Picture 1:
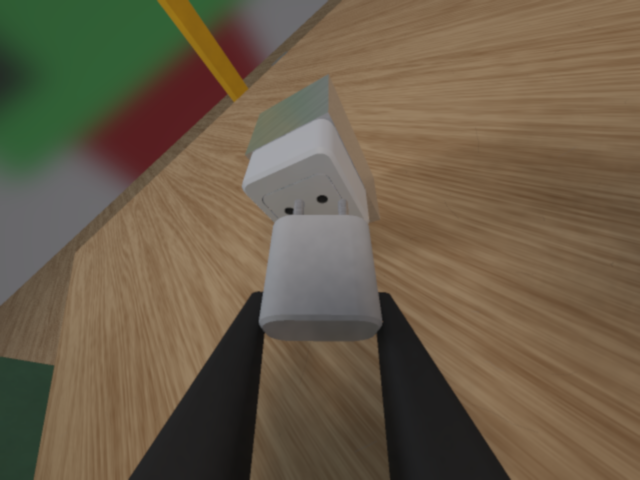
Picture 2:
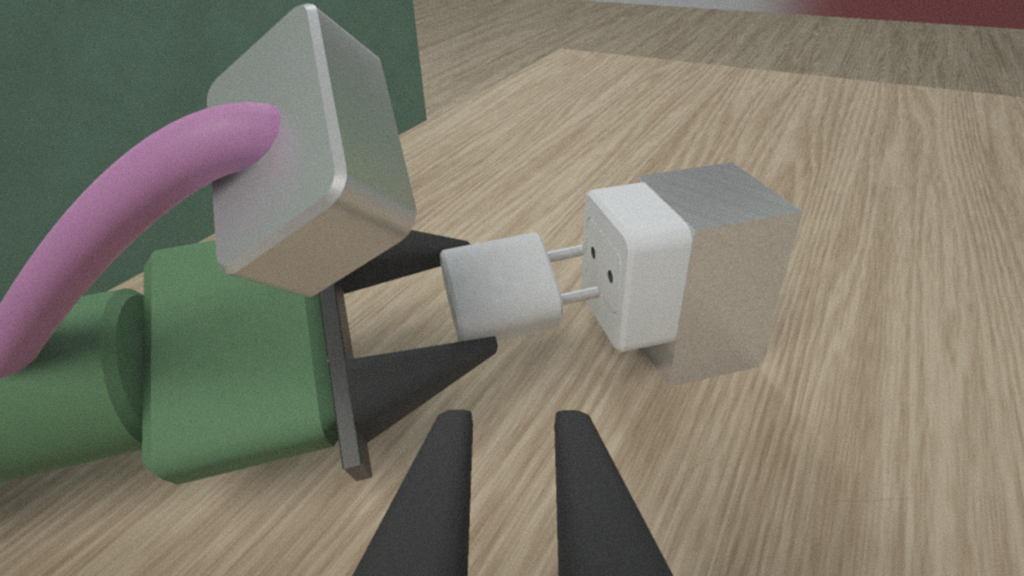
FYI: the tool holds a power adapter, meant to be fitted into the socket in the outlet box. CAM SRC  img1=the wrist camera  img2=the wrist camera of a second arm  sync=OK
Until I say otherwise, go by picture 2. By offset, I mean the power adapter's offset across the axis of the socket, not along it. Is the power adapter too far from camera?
No
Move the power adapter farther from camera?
Yes
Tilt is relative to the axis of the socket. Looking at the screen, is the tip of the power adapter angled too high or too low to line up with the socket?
Too high
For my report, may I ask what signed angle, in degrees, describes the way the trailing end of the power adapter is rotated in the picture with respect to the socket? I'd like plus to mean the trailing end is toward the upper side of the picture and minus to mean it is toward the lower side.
-2°
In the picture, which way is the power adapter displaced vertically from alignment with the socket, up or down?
Down
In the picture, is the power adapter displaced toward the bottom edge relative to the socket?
Yes
